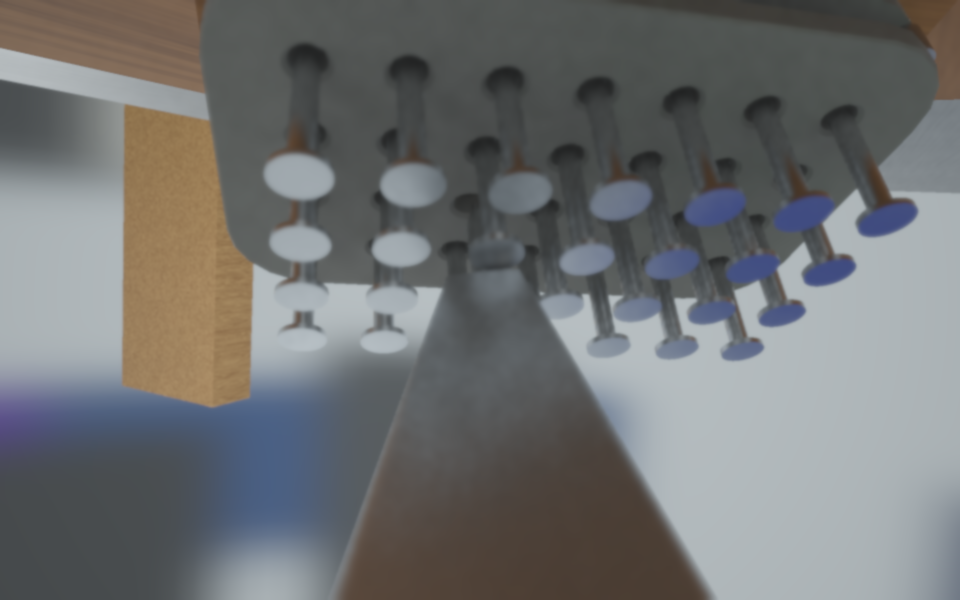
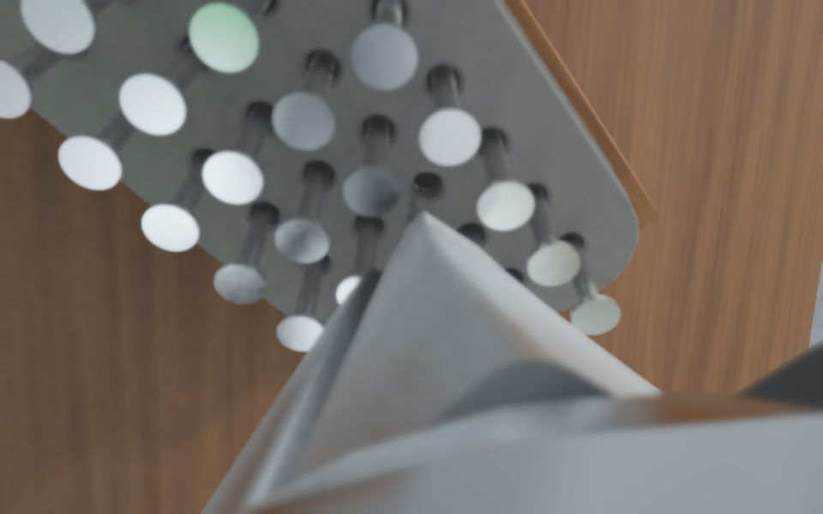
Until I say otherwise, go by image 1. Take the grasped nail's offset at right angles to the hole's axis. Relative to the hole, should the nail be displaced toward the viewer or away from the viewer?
Away from the viewer
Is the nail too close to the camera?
Yes.
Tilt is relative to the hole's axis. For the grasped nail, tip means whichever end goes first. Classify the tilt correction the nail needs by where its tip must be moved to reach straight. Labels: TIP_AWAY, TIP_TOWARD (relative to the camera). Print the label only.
TIP_TOWARD
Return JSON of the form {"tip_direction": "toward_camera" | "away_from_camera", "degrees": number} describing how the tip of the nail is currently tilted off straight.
{"tip_direction": "away_from_camera", "degrees": 6.1}
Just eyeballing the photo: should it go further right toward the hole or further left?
It should go further left.
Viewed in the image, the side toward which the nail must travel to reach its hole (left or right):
Left
